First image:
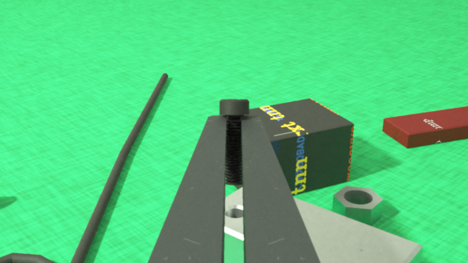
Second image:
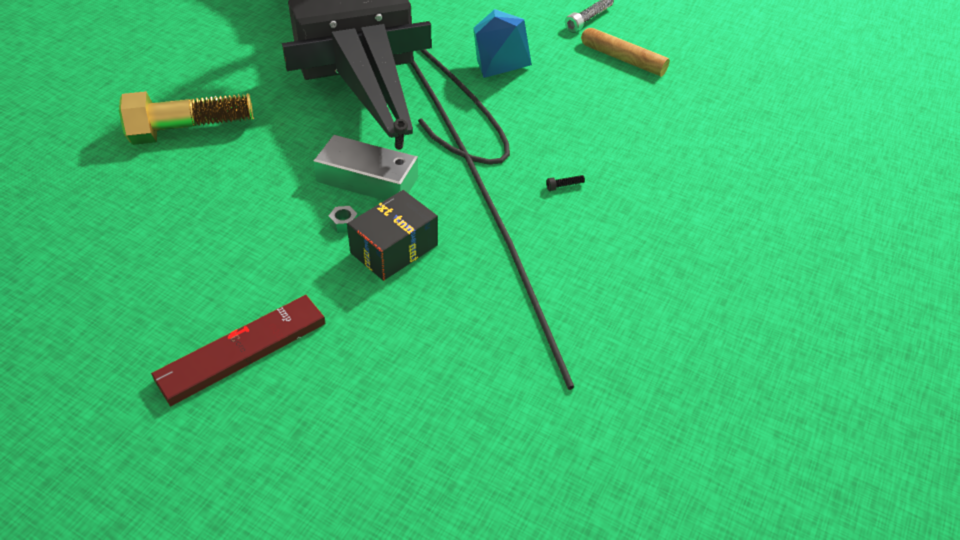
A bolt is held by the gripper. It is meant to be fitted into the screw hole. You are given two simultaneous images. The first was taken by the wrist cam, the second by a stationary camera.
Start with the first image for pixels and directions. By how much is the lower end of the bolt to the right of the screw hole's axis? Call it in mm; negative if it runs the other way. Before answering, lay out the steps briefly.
Bottom at (234, 183), screw hole at (235, 211)
Gap along the axis ≈ 11.2 mm
Pushed straight in, it lands at (234, 214)
Its miss has a component of 1.6 px to the left
Scale that way ≈ 3.11 px/mm
Offset = 1.6 / 3.11 = 0.5 mm
Final answer: -0.5
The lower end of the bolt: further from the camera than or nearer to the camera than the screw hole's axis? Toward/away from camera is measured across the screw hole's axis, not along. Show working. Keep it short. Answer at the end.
The first image: bottom at (234, 183), screw hole at (235, 211)
The second image: bottom at (398, 146), screw hole at (399, 161)
Let g be the gap along the axis, d the offset away from the first image's camera, and s the offset to the right in the first image
s ≈ -0.5 mm
In the first image it looks 8.5 mm out along the axis: 0.85 g + 0.53 d = 8.5
In the second image it looks 9.8 mm out along the axis: 0.77 g - 0.63 d - 0.15 s = 9.8
Solving: g = 11.1 mm, d = -1.8 mm
Final answer: nearer
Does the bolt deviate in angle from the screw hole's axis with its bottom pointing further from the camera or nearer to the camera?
nearer
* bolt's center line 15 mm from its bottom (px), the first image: (234, 136)
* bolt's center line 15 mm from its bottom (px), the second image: (400, 134)
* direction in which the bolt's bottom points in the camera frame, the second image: [-0.14, 0.40, 0.91]
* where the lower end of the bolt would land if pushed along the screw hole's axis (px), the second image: (399, 159)
